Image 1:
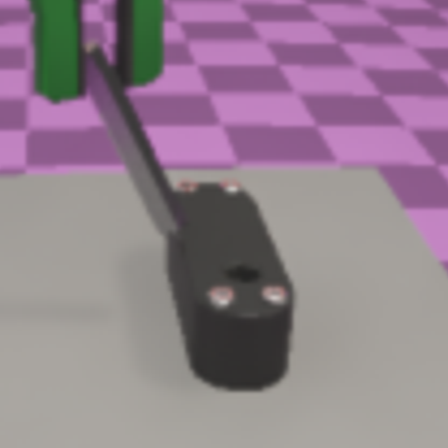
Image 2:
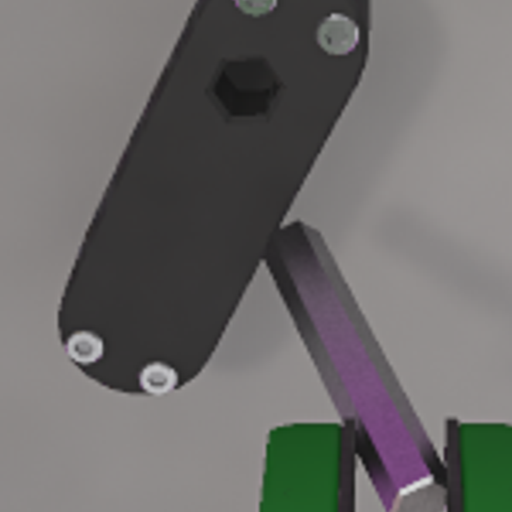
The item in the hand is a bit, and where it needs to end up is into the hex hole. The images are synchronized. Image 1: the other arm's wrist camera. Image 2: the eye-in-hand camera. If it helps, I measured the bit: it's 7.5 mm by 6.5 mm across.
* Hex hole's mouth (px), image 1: (243, 271)
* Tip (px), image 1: (173, 227)
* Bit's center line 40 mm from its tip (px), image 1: (91, 62)
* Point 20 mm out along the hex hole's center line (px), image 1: (249, 181)
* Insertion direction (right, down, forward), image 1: [0.02, 0.78, 0.62]
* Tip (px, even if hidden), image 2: (290, 242)
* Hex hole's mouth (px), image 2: (245, 90)
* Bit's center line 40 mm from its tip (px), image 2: (411, 481)
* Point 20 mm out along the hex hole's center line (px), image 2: (228, 160)
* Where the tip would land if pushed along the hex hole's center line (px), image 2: (292, 228)
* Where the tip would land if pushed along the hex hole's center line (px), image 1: (172, 242)
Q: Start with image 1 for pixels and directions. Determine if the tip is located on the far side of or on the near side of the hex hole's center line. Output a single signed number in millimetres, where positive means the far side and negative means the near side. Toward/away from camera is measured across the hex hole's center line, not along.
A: 11.3
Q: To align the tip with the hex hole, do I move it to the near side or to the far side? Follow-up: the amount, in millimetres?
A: Near side, 11.3 mm
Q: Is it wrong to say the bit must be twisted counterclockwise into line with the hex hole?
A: Yes
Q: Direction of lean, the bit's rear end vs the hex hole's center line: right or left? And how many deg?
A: Left, 24.8 deg
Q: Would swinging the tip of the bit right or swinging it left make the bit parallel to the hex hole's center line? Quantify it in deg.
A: Left, 24.8 deg
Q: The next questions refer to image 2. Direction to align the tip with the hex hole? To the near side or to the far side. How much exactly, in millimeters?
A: Near side, 16.7 mm
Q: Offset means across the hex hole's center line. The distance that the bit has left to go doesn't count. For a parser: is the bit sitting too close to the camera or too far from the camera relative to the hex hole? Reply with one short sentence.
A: It is too far from the camera.
